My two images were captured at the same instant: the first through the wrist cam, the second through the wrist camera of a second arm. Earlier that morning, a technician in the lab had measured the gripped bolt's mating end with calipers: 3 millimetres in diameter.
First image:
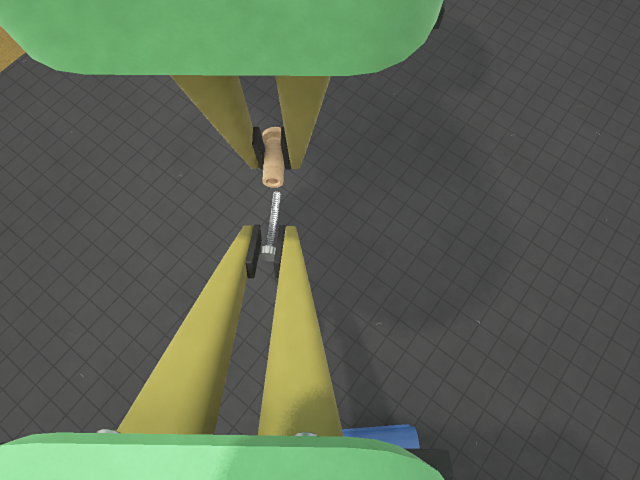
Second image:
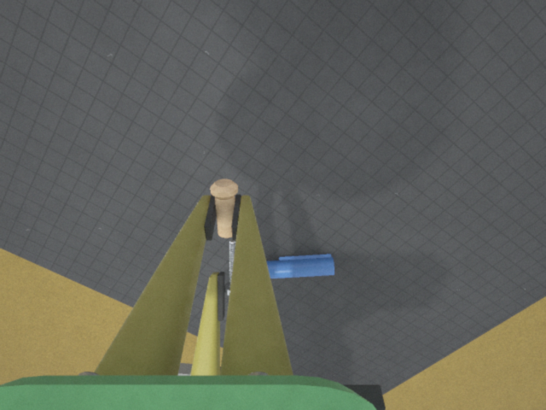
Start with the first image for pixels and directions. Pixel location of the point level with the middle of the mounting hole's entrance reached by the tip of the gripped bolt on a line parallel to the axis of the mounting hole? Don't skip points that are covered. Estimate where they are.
[277, 183]

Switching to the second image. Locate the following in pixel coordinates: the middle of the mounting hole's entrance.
[227, 232]

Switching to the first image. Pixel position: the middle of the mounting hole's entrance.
[272, 182]

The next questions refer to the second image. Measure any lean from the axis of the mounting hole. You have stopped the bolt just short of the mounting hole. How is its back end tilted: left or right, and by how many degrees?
Left, 4°

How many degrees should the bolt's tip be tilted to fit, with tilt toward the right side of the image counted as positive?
-4°

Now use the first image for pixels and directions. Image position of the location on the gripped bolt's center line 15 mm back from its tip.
[272, 226]

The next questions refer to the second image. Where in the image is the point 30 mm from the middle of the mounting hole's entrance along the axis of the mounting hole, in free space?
[231, 285]

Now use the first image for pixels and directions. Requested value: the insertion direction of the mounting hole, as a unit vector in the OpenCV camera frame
[0.01, -0.91, 0.41]

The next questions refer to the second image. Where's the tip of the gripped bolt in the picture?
[232, 240]

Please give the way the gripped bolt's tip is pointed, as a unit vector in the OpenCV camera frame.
[0.05, -0.91, -0.42]

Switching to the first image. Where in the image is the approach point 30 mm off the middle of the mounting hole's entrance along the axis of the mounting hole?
[268, 253]

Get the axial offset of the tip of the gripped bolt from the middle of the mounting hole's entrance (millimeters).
4.7

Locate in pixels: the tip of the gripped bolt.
[277, 193]

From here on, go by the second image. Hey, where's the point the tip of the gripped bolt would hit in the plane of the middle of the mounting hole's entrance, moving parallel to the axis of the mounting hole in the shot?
[231, 231]

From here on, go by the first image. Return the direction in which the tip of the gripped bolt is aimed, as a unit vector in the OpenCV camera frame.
[0.07, -0.88, 0.48]

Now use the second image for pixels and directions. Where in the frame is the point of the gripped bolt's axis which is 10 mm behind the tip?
[232, 259]
